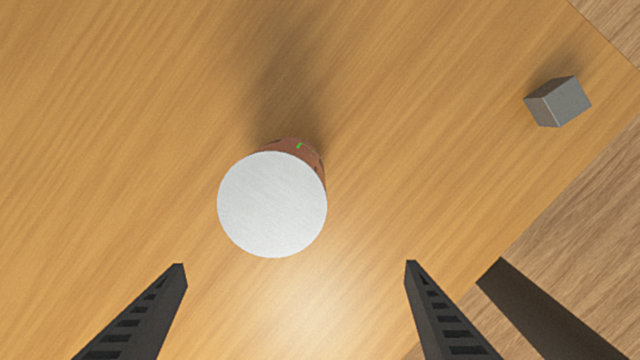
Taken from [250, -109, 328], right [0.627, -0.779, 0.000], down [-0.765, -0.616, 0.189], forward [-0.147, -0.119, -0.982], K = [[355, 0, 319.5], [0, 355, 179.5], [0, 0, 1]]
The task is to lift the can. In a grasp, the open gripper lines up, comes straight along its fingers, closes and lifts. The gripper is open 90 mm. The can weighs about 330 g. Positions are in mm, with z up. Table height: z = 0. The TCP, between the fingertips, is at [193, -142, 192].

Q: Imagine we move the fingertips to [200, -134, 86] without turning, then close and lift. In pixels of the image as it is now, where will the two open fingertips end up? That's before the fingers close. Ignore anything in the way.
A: [238, 193] and [366, 191]

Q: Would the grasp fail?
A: Yes
